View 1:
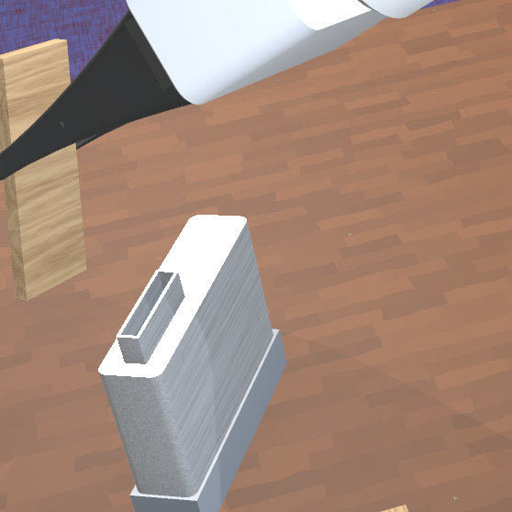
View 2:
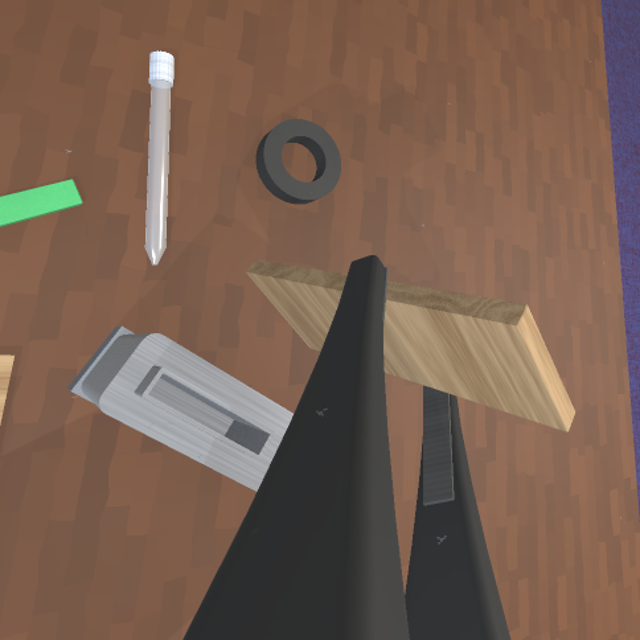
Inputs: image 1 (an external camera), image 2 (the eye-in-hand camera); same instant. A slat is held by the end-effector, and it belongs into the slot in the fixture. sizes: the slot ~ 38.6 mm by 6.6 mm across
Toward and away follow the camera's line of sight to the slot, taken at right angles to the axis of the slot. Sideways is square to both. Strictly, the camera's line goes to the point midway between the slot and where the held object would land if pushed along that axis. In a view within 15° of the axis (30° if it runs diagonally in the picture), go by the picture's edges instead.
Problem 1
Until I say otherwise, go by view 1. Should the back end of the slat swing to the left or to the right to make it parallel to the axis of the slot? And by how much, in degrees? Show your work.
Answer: Leading end at (52, 284)
50 mm back along its center line: (39, 156)
If it were straight, that would be at (15, 174)
The difference has a component of 28.3 px to the right
At about 2.85 px/mm, that's 28.3 / 2.85 = 9.9 mm
Its back end leans asin(9.9 / 50) = 11° that way, so its leading end points to the left
So: 11° left
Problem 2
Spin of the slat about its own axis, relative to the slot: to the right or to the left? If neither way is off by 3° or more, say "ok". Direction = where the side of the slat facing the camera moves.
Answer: Left
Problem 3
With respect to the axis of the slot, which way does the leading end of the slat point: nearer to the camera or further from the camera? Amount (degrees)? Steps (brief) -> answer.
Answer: If it were straight, the slat would be seen about 56° from end-on
It's seen about 71° from end-on
Its back end leans 71 - 56 = 15° further from the camera, so its leading end points nearer to the camera
So: 15° nearer
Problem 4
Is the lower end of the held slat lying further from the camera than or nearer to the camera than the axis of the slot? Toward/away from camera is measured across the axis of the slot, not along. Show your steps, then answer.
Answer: View 1: leading end at (52, 284), slot at (148, 302)
View 2: leading end at (284, 305), slot at (212, 415)
Let g be the gap along the axis, d the offset away from view 1's camera, and s the offset to the right in view 1
s ≈ -31.6 mm
In view 1 it looks 16.6 mm out along the axis: 0.82 g + 0.58 d + 0.02 s = 16.6
In view 2 it looks 4.2 mm out along the axis: 0.3 g + 0.84 d + 0.44 s = 4.2
Solving: g = 7.7 mm, d = 18.8 mm
So: Further
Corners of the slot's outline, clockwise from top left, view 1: (158, 271), (174, 272), (136, 335), (120, 334)
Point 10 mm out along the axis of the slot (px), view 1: (141, 281)
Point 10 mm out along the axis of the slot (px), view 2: (222, 419)
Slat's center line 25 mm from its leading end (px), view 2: (336, 319)
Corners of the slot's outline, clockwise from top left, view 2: (163, 372), (270, 434), (258, 455), (148, 394)
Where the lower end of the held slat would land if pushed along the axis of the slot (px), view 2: (274, 307)
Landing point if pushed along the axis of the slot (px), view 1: (57, 300)
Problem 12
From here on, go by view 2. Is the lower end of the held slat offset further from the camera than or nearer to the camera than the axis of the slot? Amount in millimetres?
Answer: 13.6 mm further
